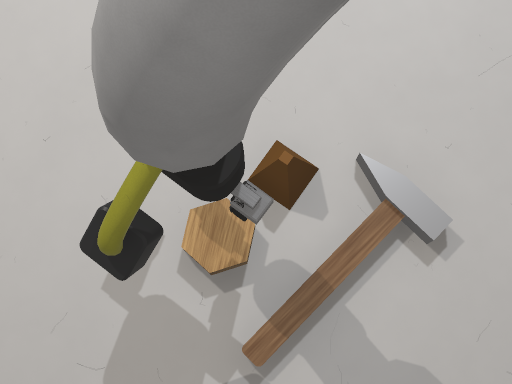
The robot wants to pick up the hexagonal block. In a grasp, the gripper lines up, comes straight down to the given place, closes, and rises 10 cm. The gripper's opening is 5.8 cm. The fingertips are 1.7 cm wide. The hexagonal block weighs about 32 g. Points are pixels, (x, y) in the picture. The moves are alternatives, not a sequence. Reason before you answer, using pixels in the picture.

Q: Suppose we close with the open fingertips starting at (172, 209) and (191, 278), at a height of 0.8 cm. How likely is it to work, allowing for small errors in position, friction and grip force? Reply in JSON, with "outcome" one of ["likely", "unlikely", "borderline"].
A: Way in: clear.
The fingers overlap it by 1.4 cm from their tips.
They meet a corner or a slope.
That's too steep for friction to hold.
Answer: {"outcome": "unlikely"}

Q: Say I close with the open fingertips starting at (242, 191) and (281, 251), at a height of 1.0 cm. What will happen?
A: Way in: clear.
The fingers overlap it by 1.2 cm from their tips.
They only catch its edge, so the first finger pushes it aside.
Answer: A finger catches its edge, and pushes it aside.
